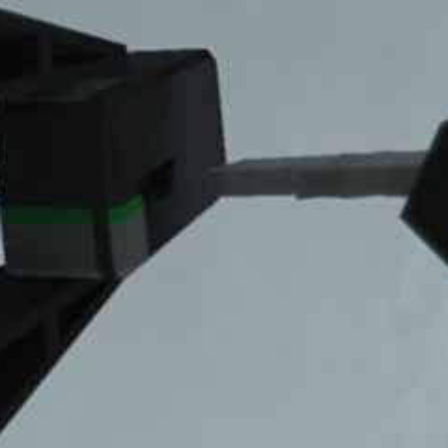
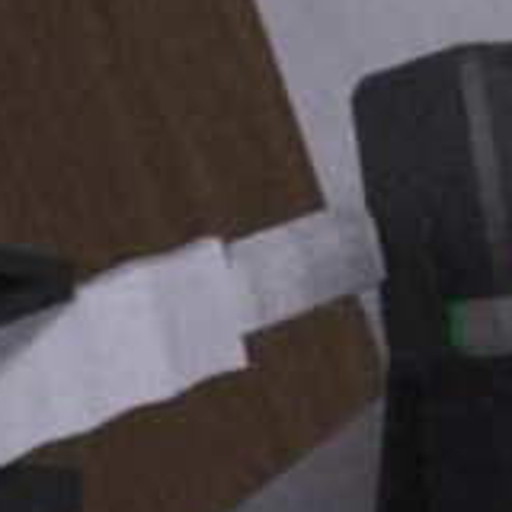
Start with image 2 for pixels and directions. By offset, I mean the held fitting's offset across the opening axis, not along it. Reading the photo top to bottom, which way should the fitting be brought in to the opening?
Toward the bottom
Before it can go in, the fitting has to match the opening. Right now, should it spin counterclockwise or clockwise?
counterclockwise
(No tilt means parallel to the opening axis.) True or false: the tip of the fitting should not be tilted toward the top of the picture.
True
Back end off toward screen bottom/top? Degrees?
Toward screen bottom, 9°
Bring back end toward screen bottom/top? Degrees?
Toward screen top, 9°
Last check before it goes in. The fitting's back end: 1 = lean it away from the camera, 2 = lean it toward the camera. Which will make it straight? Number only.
2
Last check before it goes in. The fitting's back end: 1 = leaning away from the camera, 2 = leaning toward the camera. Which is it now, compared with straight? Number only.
1
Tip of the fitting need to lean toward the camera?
No
